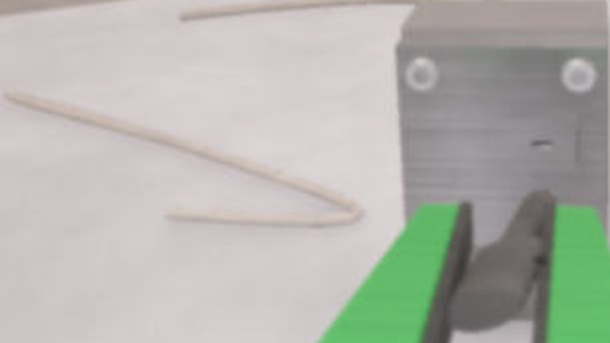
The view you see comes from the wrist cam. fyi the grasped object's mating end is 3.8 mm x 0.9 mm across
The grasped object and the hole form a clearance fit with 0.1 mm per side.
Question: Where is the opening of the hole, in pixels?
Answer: x=541, y=144

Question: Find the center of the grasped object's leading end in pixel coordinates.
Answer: x=544, y=192

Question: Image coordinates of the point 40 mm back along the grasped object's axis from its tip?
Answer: x=490, y=294

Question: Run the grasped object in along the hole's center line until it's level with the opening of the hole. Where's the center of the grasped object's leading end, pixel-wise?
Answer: x=548, y=145

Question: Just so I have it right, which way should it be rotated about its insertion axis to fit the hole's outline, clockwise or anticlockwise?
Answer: Clockwise

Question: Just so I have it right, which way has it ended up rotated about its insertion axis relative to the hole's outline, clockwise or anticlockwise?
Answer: Anticlockwise

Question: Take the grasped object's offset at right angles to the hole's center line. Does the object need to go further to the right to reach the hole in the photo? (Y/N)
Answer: N

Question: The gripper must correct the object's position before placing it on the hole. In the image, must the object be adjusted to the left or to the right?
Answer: To the left

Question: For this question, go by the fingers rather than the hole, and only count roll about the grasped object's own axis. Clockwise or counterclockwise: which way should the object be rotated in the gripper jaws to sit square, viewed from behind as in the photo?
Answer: Clockwise

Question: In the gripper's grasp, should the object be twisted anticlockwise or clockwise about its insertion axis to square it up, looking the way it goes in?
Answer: Clockwise

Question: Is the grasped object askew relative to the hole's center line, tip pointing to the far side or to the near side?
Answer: Far side

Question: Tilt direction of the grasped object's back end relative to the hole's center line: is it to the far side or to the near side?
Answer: Near side
